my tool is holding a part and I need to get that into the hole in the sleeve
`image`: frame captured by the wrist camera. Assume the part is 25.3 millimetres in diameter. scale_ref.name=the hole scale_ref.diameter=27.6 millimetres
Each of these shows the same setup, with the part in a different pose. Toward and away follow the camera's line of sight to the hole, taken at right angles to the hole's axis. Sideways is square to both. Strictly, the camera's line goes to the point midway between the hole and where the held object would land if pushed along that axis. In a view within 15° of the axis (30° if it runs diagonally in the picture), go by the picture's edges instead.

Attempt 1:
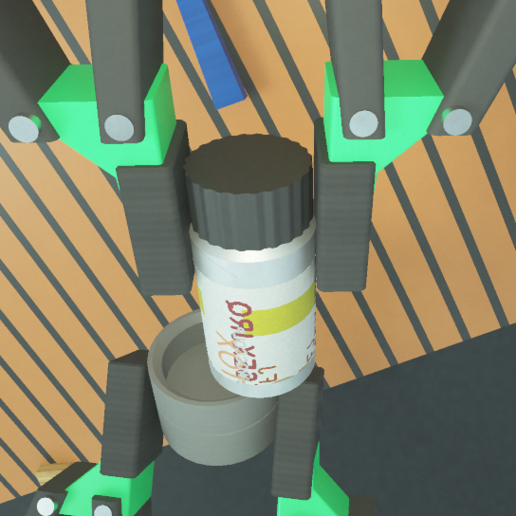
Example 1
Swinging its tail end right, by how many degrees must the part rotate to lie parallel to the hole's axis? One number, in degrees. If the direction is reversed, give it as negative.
0.5
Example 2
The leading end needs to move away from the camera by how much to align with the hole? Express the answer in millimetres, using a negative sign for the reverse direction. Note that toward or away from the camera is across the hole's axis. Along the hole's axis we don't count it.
8.1
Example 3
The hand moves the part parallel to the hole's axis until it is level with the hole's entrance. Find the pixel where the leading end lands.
[263, 370]
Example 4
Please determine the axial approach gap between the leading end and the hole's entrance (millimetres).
3.1

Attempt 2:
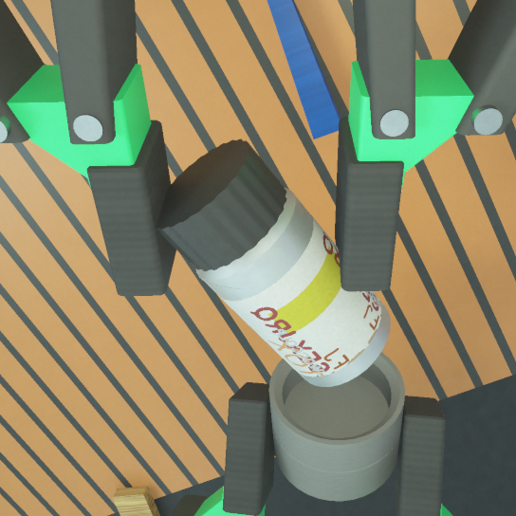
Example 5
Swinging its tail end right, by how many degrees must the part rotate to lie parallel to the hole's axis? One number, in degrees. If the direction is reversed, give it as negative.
32.6
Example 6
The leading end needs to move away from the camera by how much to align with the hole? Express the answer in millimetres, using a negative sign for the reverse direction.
0.0
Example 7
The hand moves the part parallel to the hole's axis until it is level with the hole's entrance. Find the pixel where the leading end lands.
[346, 386]
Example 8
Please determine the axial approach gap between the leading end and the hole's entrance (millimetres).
15.0

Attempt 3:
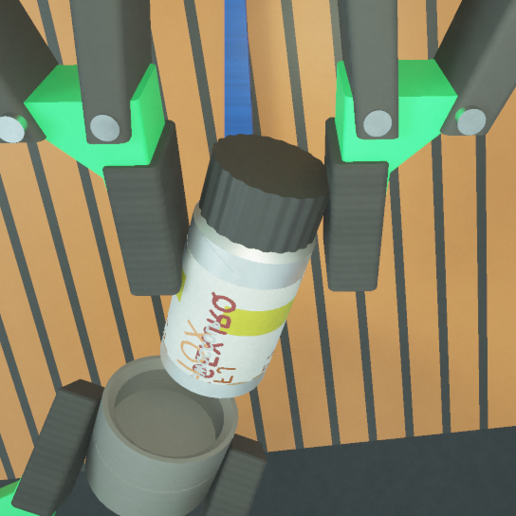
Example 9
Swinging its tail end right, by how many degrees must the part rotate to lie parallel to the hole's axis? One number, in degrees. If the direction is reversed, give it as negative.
2.8
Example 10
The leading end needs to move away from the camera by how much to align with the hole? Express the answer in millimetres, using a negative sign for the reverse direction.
-0.8
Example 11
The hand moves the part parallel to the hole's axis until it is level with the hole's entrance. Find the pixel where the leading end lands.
[193, 409]
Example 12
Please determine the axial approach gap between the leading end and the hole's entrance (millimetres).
16.9

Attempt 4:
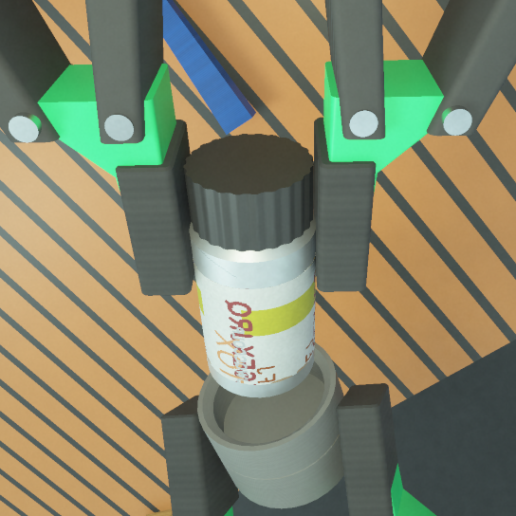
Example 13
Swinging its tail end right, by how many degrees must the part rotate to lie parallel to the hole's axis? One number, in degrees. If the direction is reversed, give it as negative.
-13.4
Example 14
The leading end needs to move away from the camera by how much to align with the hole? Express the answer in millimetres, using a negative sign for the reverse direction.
-4.9
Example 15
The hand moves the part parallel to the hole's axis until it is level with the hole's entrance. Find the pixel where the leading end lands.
[265, 371]
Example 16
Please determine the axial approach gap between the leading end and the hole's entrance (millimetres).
3.6

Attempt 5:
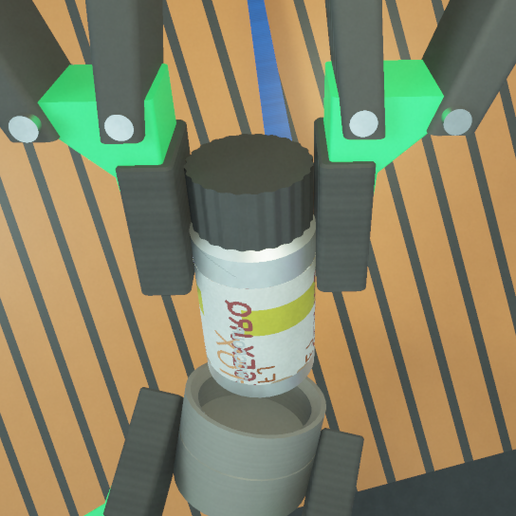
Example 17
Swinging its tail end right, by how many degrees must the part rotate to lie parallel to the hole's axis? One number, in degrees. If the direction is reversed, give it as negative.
9.8
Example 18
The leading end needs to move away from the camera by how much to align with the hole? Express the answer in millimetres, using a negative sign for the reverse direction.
-2.5
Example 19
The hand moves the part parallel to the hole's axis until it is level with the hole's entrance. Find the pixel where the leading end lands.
[256, 387]
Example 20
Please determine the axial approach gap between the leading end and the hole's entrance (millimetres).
7.3

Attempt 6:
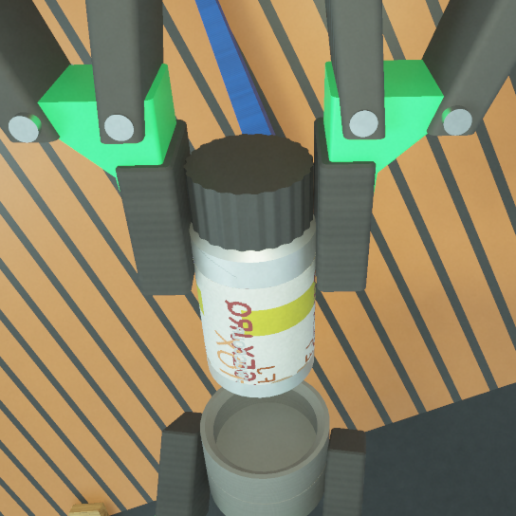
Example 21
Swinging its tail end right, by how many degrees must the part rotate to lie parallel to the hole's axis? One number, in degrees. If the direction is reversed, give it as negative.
0.0
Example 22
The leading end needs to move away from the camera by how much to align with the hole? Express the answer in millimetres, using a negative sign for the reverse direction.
0.0
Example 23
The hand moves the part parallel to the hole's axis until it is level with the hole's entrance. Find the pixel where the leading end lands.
[265, 420]
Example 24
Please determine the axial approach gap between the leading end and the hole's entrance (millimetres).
22.4

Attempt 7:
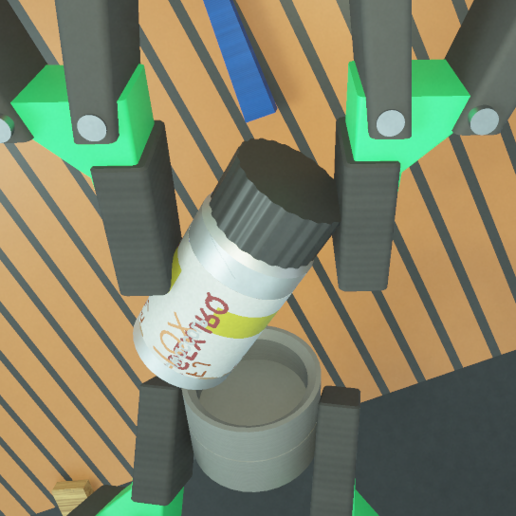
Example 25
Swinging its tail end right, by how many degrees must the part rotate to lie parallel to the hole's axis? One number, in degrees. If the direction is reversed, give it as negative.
-29.4
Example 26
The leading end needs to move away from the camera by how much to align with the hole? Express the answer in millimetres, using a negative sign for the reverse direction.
-4.1
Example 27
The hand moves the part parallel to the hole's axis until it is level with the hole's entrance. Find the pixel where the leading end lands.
[186, 371]
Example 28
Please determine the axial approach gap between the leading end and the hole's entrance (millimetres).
7.8

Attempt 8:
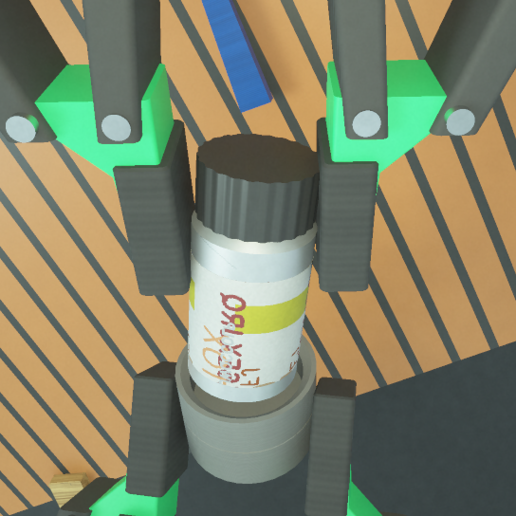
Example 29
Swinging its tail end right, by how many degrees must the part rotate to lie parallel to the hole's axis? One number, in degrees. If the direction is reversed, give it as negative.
-7.7
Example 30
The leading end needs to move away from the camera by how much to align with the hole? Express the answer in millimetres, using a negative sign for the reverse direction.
2.9
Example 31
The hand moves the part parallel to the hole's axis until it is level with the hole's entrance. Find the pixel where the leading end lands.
[242, 374]
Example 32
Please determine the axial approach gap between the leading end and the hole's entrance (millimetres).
1.9
